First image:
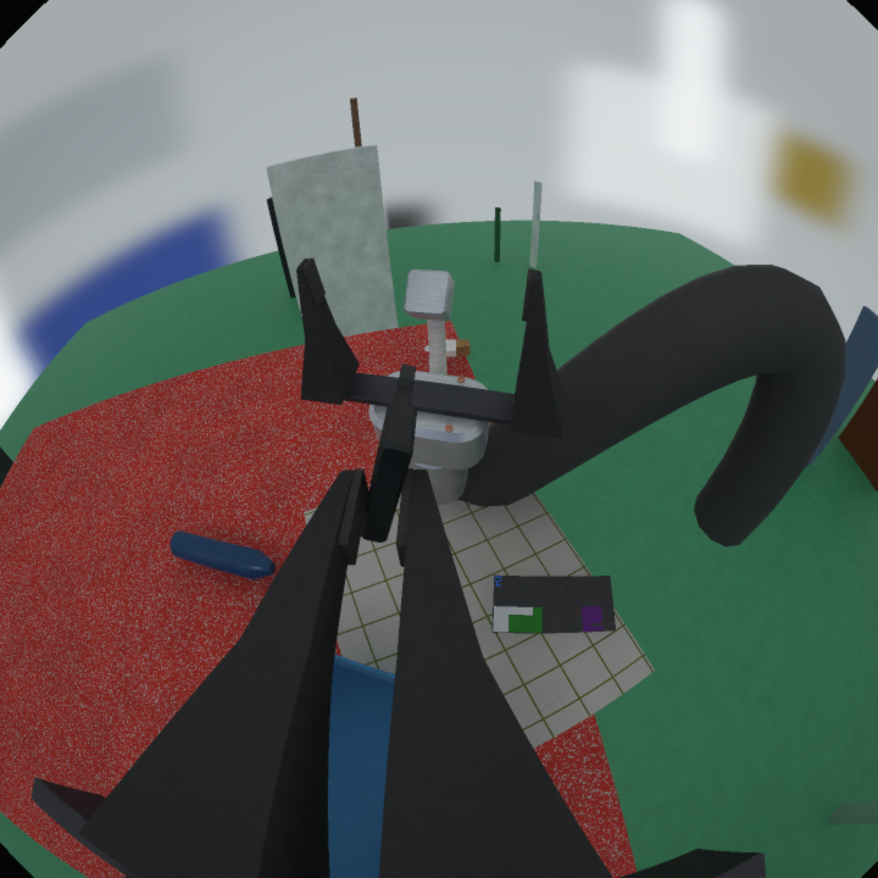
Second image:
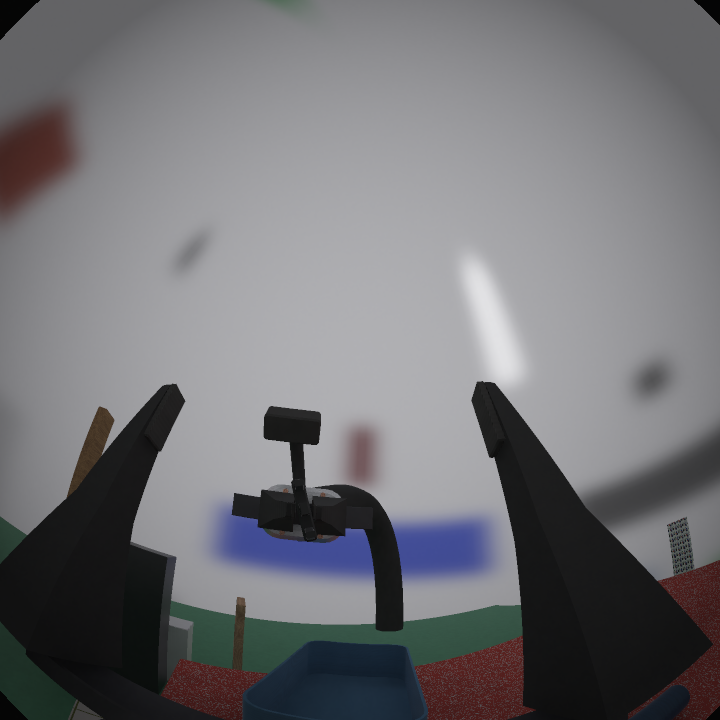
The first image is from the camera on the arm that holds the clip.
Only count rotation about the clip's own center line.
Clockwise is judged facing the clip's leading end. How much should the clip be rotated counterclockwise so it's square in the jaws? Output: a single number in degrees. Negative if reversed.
-17
